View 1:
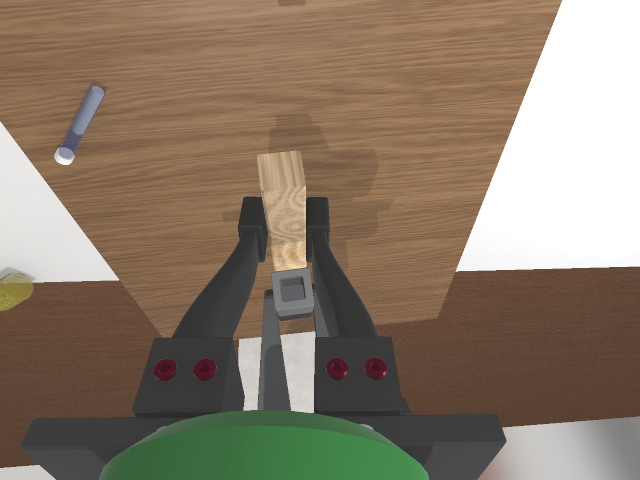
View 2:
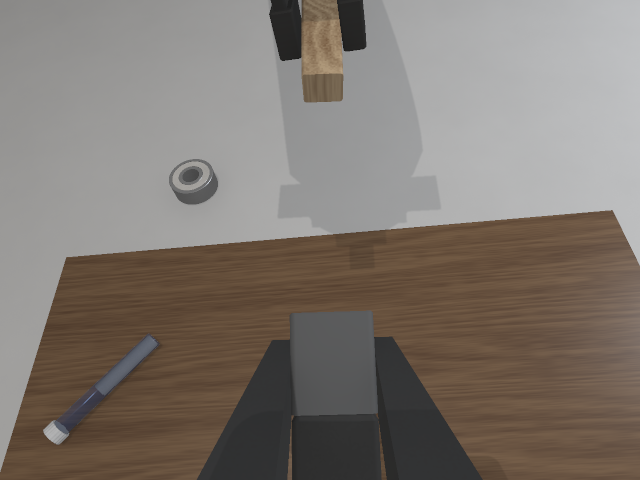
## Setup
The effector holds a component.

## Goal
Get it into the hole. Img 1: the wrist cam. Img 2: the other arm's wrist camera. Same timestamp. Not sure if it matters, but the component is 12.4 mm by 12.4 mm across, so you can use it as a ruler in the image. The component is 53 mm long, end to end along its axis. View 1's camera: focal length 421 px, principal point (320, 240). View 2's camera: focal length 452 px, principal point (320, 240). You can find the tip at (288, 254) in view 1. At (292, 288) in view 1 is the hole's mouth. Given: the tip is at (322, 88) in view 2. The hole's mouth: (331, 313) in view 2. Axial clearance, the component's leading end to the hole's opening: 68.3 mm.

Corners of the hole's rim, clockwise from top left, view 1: (278, 278), (302, 275), (306, 299), (281, 302)
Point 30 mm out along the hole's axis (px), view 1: (291, 276)
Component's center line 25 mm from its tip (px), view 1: (285, 222)
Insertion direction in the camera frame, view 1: [-0.05, 0.30, 0.95]
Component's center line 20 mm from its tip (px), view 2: (321, 39)
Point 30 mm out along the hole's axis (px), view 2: (327, 208)
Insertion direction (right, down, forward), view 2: [0.03, 0.98, -0.21]
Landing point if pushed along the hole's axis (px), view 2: (330, 313)
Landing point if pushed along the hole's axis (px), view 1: (292, 288)
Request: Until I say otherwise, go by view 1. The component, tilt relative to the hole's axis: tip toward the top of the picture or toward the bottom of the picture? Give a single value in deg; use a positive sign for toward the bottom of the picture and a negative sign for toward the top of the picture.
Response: 11
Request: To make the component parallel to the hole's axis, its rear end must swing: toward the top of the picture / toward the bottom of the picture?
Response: Down
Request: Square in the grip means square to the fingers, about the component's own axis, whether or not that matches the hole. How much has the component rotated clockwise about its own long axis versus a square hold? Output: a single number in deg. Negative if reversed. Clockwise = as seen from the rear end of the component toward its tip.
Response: -8
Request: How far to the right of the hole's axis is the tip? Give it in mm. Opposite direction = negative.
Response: -0.2
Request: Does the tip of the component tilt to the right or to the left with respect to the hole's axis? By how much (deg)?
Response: Right, 1°
